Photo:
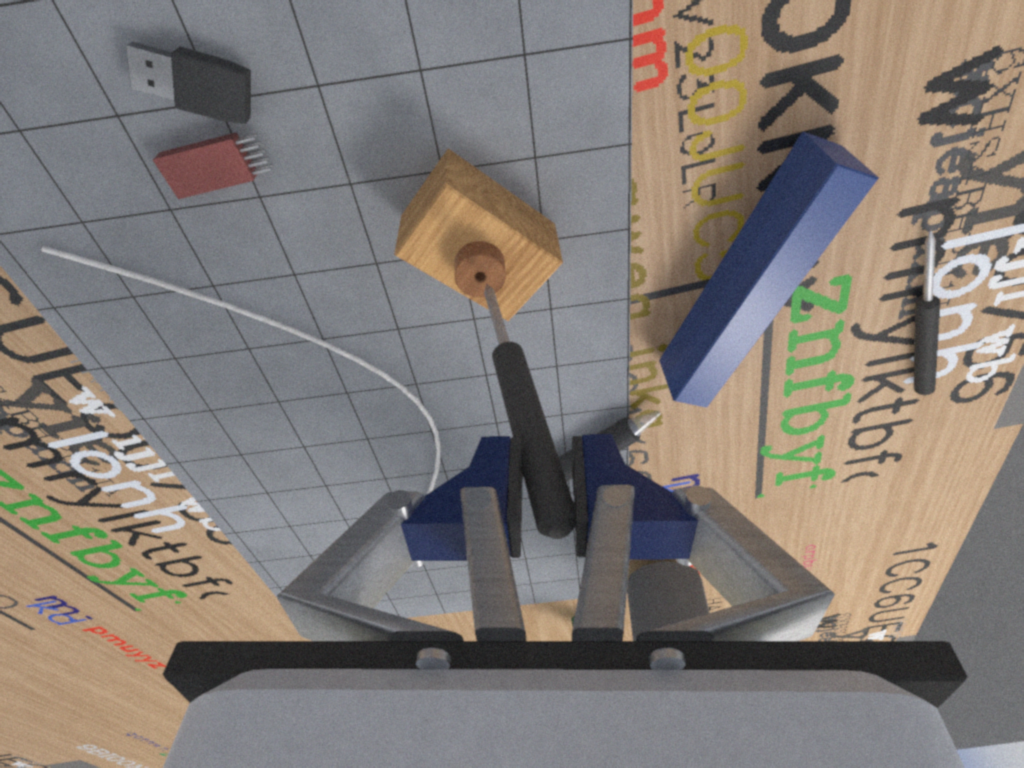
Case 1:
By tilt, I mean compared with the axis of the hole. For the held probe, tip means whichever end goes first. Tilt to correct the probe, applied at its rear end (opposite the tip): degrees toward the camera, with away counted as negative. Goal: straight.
-3°
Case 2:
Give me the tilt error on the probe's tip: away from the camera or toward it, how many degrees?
Away from the camera, 3°
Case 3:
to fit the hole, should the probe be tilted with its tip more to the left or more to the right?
right
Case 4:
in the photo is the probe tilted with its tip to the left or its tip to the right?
left
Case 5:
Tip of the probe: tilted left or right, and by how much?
Left by 8°
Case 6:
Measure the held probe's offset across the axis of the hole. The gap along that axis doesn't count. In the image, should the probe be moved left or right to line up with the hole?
Left
